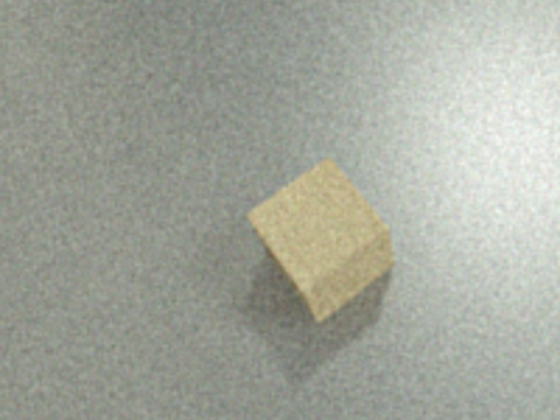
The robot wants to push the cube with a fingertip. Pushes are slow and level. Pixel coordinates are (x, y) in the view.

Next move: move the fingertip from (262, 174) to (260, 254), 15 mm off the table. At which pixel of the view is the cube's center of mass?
(323, 240)

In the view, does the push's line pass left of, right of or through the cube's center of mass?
Left of it

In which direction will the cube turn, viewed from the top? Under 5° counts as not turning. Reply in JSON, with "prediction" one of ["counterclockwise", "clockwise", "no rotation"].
{"prediction": "counterclockwise"}
